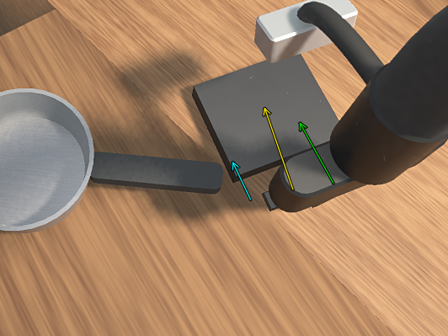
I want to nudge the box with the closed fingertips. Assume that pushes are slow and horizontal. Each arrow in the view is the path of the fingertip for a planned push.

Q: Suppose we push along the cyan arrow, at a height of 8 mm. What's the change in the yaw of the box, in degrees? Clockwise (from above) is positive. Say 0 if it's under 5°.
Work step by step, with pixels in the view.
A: The push goes from (250, 199) to (232, 162).
In the view, it goes mostly up.
The center of mass is at (266, 114).
The push's line passes left of the center of mass.
Pushing up, left of the center of mass, turns it clockwise.
Answer: 10
